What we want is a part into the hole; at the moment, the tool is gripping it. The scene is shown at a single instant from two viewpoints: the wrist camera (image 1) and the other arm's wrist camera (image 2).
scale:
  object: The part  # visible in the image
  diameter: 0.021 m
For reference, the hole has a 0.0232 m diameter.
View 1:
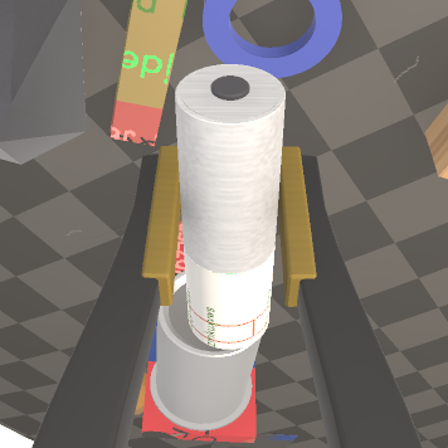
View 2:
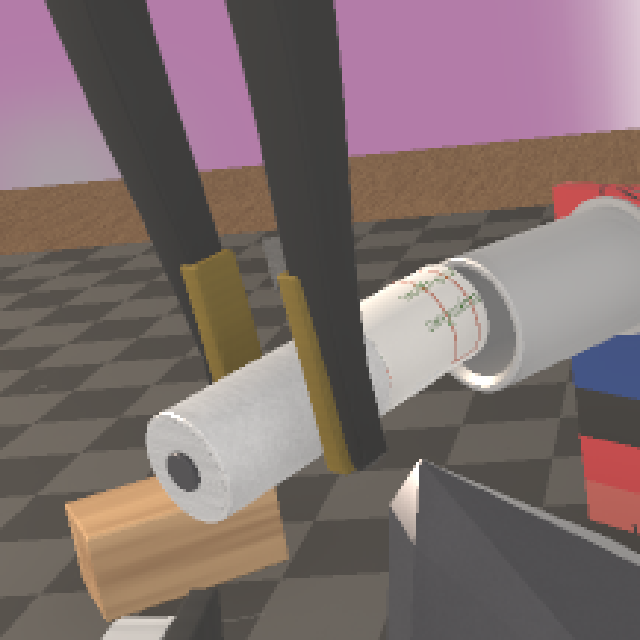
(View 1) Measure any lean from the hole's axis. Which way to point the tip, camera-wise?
Away from the camera.
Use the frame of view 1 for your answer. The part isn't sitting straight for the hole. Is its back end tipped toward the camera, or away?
Away
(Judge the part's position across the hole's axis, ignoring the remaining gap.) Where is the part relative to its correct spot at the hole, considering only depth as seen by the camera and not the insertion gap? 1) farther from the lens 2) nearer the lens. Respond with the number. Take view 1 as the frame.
2
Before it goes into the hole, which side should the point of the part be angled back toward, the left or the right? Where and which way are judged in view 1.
It should be angled back toward the left.
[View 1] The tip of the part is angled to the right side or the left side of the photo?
It is angled to the right side.
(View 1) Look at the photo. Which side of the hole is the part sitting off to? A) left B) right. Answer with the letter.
B
